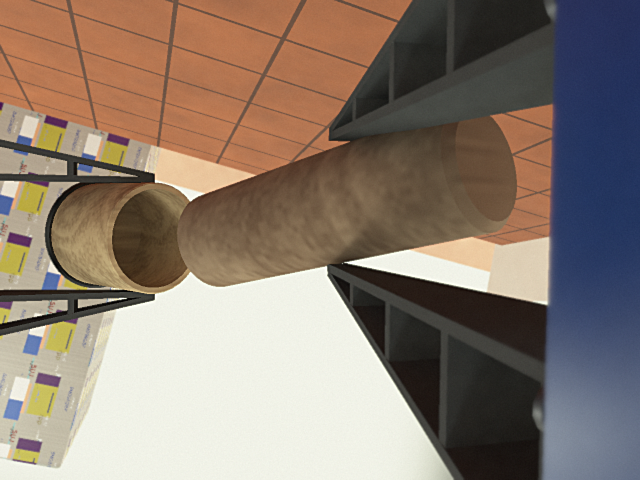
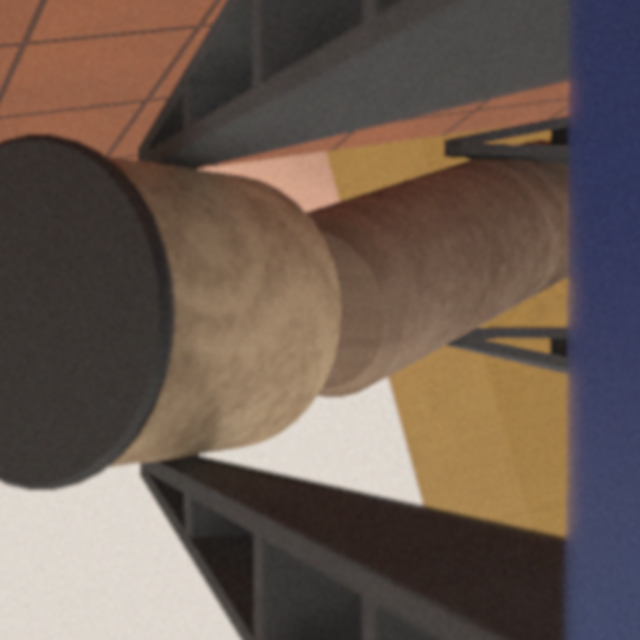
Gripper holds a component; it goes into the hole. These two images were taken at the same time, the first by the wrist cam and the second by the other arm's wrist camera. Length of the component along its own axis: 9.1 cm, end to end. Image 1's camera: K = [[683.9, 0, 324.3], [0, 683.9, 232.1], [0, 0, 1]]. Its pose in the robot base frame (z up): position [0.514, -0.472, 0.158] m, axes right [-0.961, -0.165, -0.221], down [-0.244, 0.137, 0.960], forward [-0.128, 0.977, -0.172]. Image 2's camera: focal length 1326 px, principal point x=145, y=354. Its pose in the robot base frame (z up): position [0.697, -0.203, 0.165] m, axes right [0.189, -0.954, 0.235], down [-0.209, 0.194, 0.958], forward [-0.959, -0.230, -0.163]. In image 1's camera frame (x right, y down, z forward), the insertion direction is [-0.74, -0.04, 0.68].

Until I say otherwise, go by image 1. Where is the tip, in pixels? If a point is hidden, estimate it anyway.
x=213, y=241
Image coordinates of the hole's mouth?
x=156, y=238
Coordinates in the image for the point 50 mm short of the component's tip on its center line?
x=339, y=206
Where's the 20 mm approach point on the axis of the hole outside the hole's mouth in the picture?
x=195, y=241
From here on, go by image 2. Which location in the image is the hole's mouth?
x=223, y=312
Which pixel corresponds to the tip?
x=311, y=310
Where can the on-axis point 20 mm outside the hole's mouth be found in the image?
x=304, y=311
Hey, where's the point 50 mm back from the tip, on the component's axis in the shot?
x=458, y=246
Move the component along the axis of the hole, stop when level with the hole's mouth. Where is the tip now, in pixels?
x=209, y=310
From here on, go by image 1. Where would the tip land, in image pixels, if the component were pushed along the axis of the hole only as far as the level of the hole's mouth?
x=162, y=237
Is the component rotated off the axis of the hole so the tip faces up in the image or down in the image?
down
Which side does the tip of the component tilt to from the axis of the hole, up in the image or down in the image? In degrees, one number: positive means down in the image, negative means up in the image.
12
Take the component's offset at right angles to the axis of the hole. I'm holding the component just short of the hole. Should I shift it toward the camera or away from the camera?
I should shift it toward the camera.
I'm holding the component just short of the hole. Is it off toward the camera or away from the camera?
It's off away from the camera.
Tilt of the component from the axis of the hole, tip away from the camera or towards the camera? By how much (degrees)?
away, 1 deg
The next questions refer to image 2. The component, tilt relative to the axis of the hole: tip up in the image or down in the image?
down
